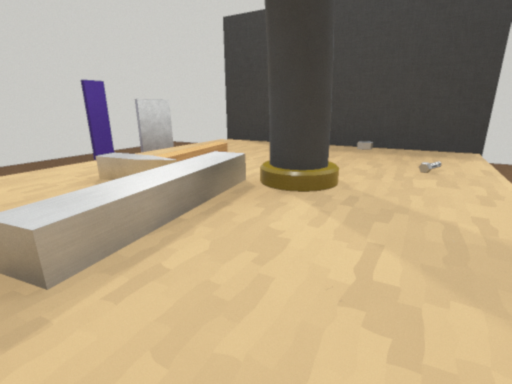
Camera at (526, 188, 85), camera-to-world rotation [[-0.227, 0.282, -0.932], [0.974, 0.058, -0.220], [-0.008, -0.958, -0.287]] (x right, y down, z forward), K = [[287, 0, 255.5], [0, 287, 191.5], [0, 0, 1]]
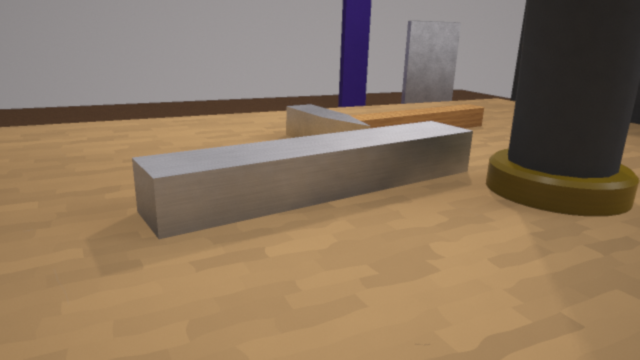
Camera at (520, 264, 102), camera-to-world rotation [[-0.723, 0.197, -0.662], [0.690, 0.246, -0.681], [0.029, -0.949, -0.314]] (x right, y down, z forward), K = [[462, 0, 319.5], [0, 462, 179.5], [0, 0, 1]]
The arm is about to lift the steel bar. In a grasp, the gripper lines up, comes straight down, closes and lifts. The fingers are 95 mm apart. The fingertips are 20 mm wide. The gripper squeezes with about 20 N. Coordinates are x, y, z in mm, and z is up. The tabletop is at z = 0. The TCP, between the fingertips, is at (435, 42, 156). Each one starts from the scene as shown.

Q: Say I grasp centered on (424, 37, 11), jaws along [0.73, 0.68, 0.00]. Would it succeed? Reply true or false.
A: false

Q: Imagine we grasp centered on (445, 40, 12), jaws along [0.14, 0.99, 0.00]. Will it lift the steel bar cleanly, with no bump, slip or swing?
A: No
